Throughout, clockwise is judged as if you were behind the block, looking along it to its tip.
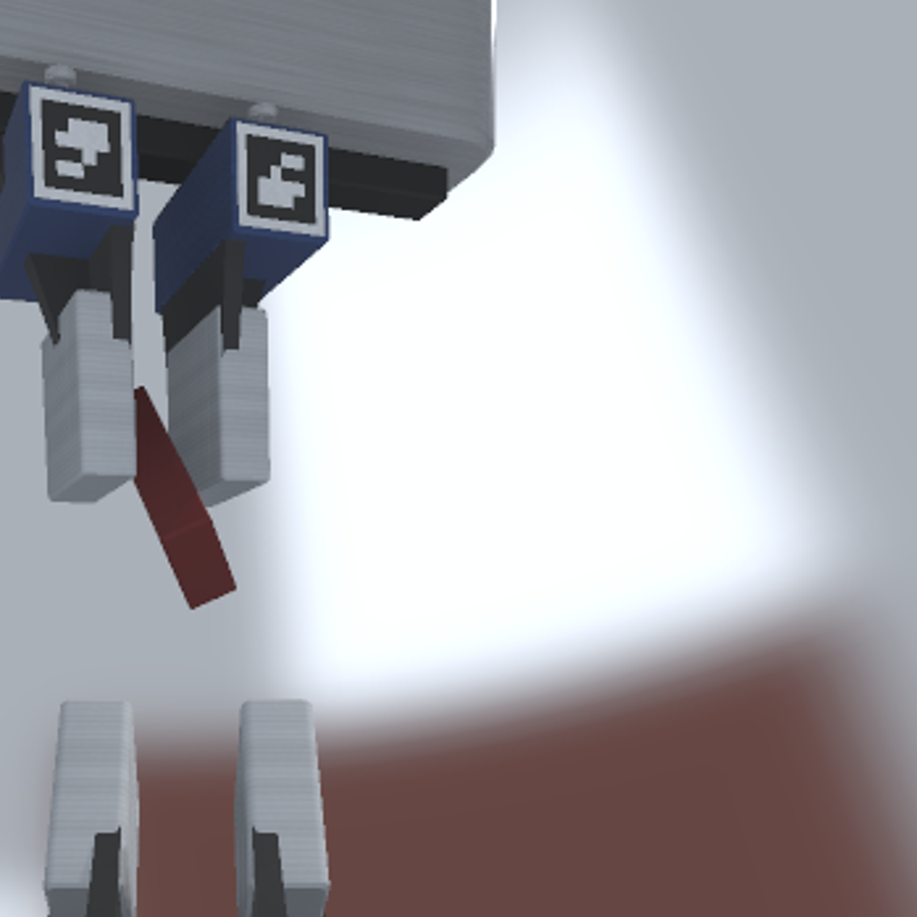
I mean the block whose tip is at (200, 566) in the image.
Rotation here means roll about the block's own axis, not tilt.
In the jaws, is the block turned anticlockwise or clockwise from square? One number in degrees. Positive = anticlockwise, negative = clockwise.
-31
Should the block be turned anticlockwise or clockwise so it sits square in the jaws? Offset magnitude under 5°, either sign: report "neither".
anticlockwise
